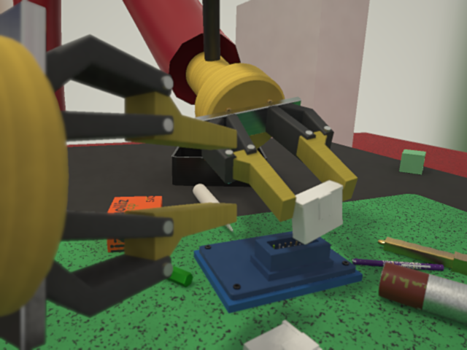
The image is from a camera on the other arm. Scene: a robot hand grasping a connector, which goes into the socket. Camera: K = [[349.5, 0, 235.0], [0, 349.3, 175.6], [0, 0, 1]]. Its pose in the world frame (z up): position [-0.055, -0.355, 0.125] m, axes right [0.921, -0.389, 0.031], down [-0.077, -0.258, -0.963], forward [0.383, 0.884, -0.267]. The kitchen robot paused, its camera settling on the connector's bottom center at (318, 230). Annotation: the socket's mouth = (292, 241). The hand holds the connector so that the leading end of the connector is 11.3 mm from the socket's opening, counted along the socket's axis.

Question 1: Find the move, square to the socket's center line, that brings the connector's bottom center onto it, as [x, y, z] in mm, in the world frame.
[-9.3, 12.2, 0.0]
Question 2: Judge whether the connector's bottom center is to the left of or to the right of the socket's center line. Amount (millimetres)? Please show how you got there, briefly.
Bottom at (318, 230), socket at (292, 241)
Gap along the axis ≈ 11.3 mm
Pushed straight in, it lands at (316, 247)
Its miss has a component of 24.0 px to the right
Scale that way ≈ 1.63 px/mm
Offset = 24.0 / 1.63 = 14.7 mm
Answer: right, 14.7 mm
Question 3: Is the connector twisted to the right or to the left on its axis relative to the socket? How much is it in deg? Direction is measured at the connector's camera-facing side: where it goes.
right, 11°
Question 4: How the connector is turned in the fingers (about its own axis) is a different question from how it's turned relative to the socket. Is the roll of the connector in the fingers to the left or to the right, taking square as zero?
right
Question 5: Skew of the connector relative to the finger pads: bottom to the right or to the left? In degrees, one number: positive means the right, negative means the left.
0
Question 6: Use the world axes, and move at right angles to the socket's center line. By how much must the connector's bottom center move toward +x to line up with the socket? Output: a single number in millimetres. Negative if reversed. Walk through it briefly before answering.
Move to the right ≈ -14.7 mm, along [0.81, -0.59, 0.00]
Move further from the camera ≈ 4.4 mm, along [0.59, 0.81, 0.00]
x: -14.7 × 0.81 + 4.4 × 0.59 = -9.3 mm
Answer: -9.3
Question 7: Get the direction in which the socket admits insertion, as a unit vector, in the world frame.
[0.00, 0.00, -1.00]
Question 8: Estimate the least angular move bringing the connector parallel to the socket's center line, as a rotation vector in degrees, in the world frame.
[-3, 10, 0]
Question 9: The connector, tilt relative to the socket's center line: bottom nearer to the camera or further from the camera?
further
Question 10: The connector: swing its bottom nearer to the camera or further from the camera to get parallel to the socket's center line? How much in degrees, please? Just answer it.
nearer, 8°
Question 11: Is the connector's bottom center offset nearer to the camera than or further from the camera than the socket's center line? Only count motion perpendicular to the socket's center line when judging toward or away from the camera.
nearer
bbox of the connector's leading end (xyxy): [292, 218, 343, 245]
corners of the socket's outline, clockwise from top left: (265, 241), (309, 234), (319, 241), (274, 249)
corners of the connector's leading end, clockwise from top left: (292, 237), (329, 218), (343, 224), (305, 245)
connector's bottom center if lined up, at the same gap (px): (294, 225)
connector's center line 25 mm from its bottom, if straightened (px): (322, 191)
